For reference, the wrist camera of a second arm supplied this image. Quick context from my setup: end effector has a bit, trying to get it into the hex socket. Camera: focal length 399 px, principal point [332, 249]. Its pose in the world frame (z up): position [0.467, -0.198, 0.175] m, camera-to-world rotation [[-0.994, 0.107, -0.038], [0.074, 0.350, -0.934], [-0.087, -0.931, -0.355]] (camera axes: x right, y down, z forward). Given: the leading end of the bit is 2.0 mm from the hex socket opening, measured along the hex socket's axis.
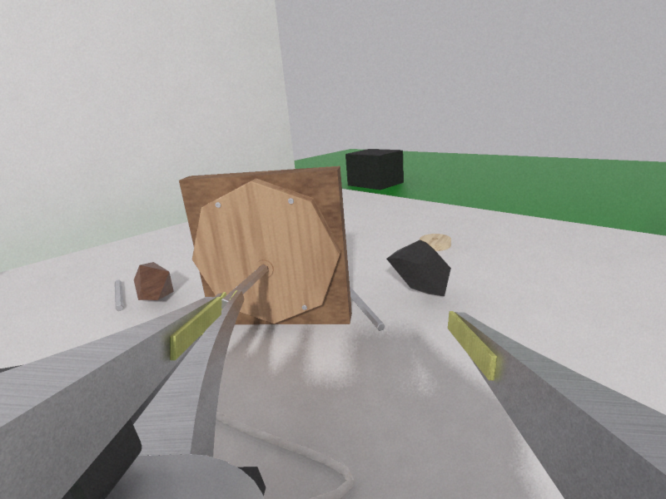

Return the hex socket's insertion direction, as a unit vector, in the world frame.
[-0.21, -0.98, 0.00]
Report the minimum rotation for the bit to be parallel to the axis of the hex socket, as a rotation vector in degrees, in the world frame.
[-7, 1, 1]
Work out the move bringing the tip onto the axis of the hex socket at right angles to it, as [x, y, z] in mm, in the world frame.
[0.7, -0.2, -1.2]
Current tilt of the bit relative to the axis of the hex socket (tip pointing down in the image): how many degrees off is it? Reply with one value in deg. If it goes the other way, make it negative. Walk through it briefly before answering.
Tip at [263, 268]
50 mm back along its center line: [238, 292]
If it were straight, that would be at [241, 300]
The difference has a component of 8.0 px up in the image
At about 1.39 px/mm, that's 8.0 / 1.39 = 5.8 mm
Its rear end leans asin(5.8 / 50) = 7° that way, so its tip points down in the image
=> 7
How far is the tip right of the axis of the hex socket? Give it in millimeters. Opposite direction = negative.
0.7
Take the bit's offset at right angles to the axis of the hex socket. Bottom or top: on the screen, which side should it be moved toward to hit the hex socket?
bottom
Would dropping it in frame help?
Yes
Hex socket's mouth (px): [263, 269]
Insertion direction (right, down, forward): [0.13, -0.36, 0.92]
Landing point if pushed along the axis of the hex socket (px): [264, 267]
